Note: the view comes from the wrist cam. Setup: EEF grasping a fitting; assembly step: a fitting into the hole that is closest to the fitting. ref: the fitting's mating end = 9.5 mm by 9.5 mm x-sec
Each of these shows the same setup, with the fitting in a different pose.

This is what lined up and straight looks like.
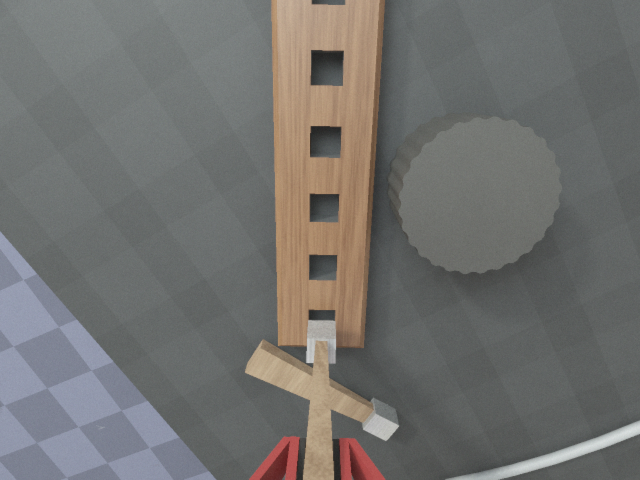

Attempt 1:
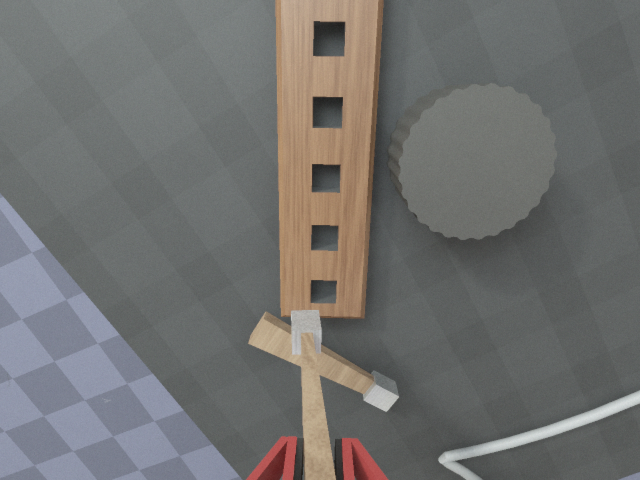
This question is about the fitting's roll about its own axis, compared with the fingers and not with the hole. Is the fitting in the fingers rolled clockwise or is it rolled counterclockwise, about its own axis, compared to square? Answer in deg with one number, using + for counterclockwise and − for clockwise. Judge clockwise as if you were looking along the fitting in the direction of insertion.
0
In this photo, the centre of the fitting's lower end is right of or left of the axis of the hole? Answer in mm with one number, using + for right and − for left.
-6.2
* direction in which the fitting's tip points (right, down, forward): [-0.08, -0.42, 0.90]

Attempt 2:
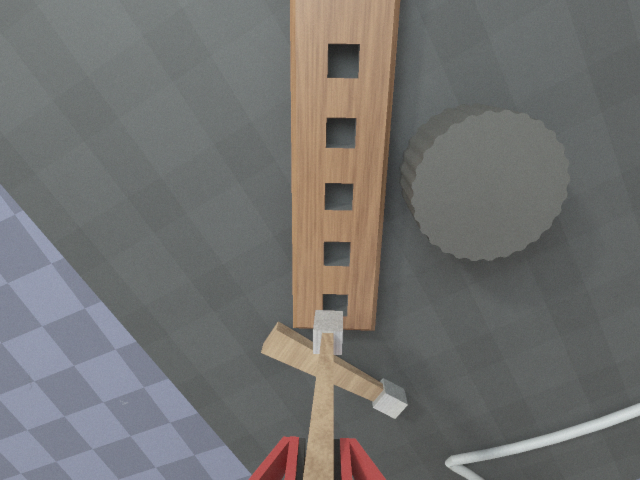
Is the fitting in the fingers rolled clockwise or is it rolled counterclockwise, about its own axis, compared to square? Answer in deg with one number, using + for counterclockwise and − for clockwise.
0
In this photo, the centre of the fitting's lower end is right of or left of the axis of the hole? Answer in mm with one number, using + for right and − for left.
-2.2
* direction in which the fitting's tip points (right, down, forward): [0.06, -0.42, 0.91]

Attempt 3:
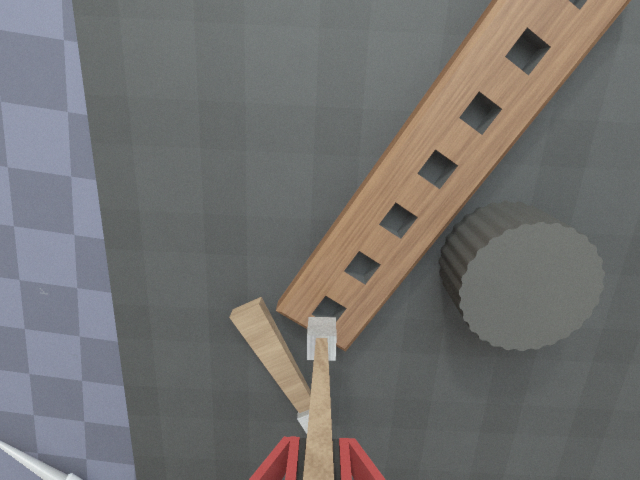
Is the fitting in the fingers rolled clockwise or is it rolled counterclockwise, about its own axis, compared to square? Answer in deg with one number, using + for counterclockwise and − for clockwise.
0
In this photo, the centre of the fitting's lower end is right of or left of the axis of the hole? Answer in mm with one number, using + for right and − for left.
-2.5
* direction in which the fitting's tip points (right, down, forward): [0.02, -0.36, 0.93]

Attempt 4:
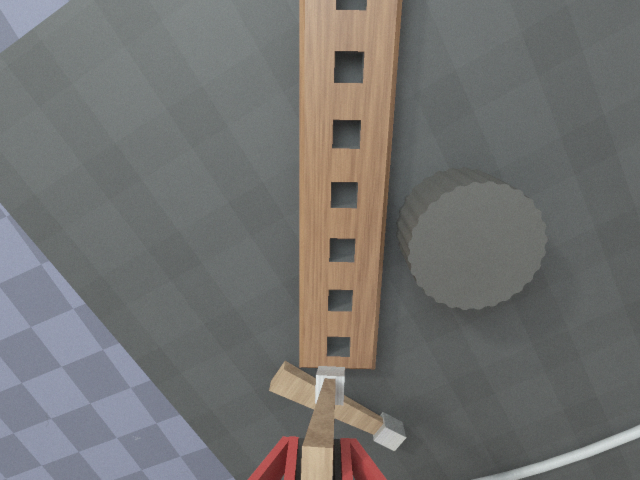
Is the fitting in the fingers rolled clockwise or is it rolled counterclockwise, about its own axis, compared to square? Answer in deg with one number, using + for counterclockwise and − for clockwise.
-1
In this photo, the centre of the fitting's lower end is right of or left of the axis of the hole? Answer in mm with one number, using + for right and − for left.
-3.2
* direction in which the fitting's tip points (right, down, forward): [0.07, 0.02, 1.00]

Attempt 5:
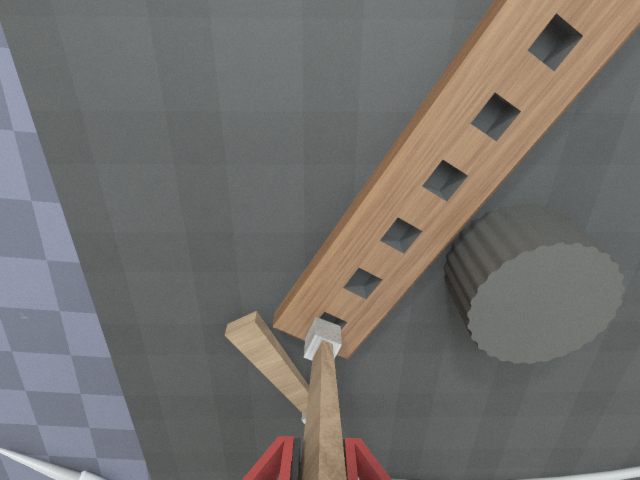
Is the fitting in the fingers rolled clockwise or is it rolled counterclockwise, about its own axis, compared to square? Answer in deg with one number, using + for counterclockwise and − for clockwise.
-22
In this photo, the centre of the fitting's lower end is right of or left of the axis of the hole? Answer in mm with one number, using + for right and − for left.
-2.3
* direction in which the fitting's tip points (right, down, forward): [0.02, -0.34, 0.94]
